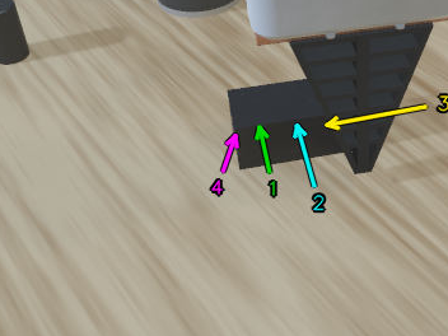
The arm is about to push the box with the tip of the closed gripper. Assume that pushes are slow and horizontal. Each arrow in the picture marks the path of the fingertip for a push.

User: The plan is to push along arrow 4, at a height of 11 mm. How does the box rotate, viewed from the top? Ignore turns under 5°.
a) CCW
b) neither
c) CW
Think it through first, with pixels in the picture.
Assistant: The push goes from [223, 170] to [235, 135].
In the picture, it goes mostly up.
The center of mass is at [296, 119]. Projected to the push's height, it's at [296, 125].
The push's line passes left of the center of mass.
Pushing up, left of the center of mass, turns it clockwise.
Answer: c
